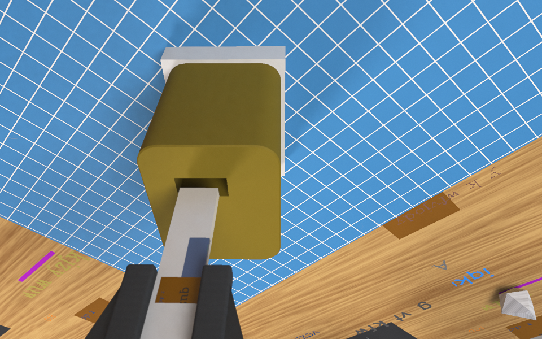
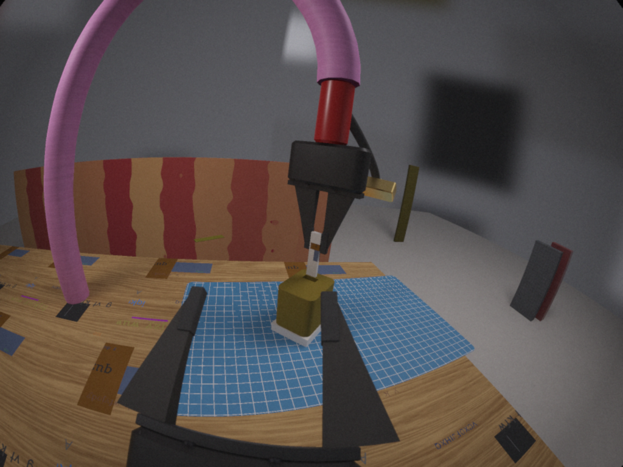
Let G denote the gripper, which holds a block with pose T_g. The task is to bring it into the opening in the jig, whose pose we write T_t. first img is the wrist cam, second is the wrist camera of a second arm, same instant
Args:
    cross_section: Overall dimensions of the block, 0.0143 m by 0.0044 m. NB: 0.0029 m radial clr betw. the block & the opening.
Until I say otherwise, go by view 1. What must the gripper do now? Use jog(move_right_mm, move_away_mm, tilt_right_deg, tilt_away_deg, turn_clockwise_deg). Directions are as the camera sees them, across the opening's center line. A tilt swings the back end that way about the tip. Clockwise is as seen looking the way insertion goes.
jog(0.4, 1.8, 0, 0, 0)
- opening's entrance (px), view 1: [201, 187]
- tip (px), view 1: [200, 190]
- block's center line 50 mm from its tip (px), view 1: [173, 314]
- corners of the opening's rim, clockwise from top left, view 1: [173, 177], [226, 178], [228, 196], [178, 196]
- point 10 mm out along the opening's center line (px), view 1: [198, 206]
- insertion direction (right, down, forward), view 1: [0.02, -0.68, 0.73]
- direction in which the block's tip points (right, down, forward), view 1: [0.03, -0.68, 0.73]
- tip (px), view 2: [311, 275]
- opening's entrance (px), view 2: [310, 278]
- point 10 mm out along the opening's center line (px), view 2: [311, 271]
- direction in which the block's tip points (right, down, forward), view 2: [-0.12, 0.94, 0.33]
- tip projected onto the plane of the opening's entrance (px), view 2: [311, 277]
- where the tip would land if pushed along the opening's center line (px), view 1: [201, 183]

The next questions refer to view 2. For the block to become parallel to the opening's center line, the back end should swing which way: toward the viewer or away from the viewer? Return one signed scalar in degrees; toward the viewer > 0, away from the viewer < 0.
0.0
